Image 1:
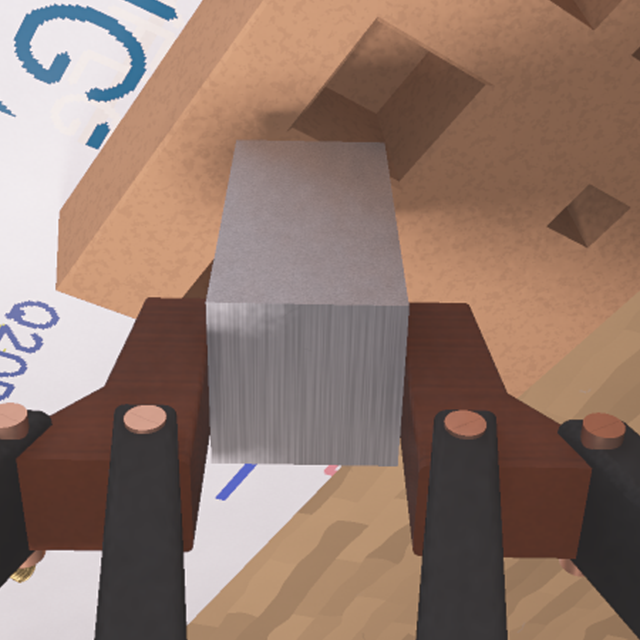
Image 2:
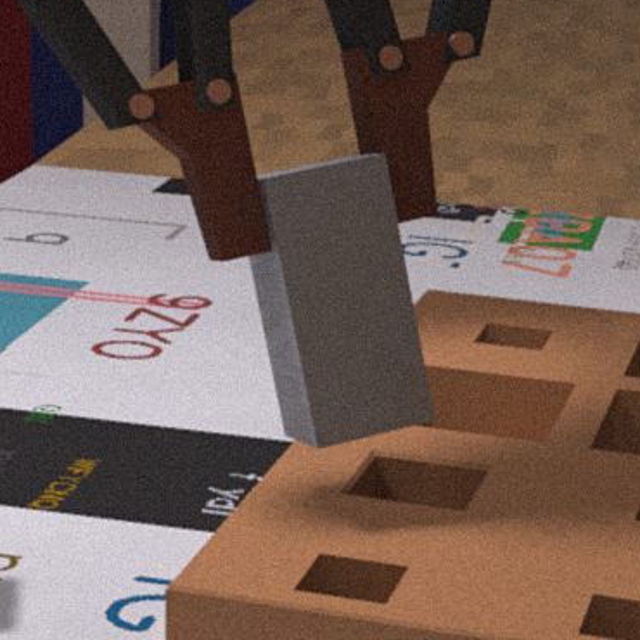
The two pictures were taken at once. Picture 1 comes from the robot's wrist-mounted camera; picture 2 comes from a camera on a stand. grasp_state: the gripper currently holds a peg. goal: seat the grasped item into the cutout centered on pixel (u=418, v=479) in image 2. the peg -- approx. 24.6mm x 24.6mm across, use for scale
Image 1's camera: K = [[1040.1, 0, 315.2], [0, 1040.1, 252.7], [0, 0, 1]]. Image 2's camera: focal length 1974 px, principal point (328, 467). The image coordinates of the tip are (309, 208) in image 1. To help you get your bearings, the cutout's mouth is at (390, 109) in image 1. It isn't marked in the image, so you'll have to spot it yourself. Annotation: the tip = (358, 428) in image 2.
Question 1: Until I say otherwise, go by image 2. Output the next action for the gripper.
Tilt the peg's tail end 14° right and 11° towards the camera, pivoting on its tip. Twist it 34° clockwise, as seen from its tail end. Shift the peg 13 mm right and 14 mm away from the camera. Then guide it straight in.
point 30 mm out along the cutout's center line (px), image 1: (428, 216)
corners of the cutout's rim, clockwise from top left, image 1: (378, 23), (487, 87), (400, 184), (293, 131)
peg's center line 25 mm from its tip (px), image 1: (308, 279)
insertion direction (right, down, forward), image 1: [-0.15, -0.67, 0.73]
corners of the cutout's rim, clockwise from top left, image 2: (375, 451), (489, 466), (464, 509), (344, 492)
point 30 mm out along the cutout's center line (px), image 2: (425, 343)
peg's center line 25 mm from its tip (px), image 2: (334, 307)
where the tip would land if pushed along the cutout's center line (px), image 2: (355, 501)
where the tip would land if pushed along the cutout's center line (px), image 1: (296, 152)
